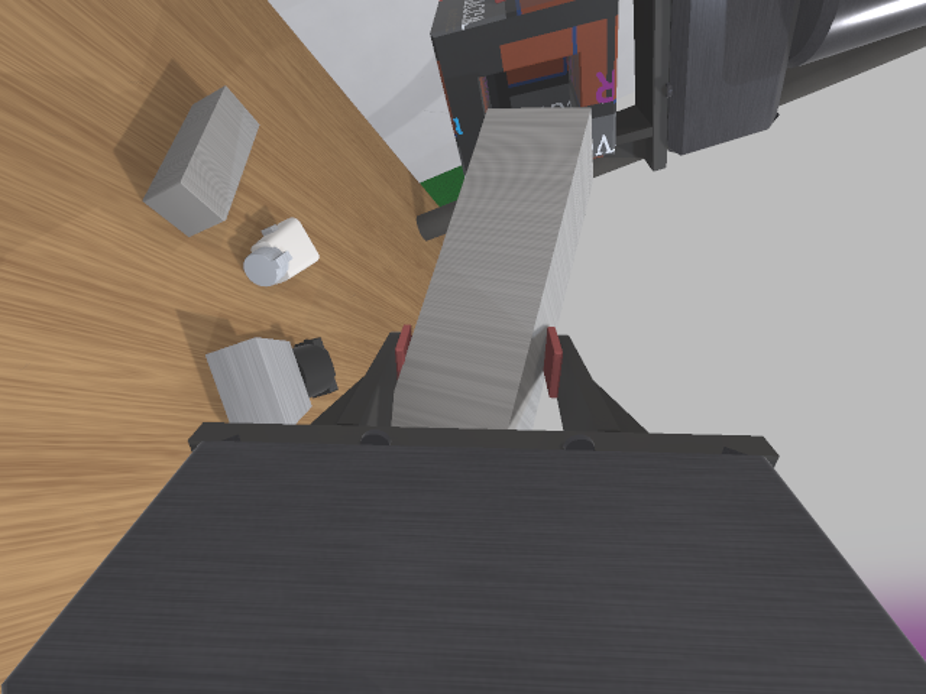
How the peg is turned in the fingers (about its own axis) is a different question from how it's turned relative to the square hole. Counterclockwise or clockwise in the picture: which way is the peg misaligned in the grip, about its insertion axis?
counterclockwise

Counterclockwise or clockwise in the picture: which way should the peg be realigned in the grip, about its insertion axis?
clockwise

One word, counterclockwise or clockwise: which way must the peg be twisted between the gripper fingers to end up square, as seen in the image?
clockwise

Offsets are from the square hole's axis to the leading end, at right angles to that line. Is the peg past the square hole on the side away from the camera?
No

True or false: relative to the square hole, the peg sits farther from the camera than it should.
False

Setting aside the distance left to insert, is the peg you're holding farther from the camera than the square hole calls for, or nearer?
Nearer

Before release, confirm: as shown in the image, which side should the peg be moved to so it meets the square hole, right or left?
Left

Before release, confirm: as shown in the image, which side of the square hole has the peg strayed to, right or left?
Right

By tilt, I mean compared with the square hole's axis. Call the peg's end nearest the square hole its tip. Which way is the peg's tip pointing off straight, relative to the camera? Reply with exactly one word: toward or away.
toward

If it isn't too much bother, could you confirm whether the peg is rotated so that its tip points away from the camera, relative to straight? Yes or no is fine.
No

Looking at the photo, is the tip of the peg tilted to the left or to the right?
To the right.

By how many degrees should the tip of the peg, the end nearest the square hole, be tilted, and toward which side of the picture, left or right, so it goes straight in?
21° to the left
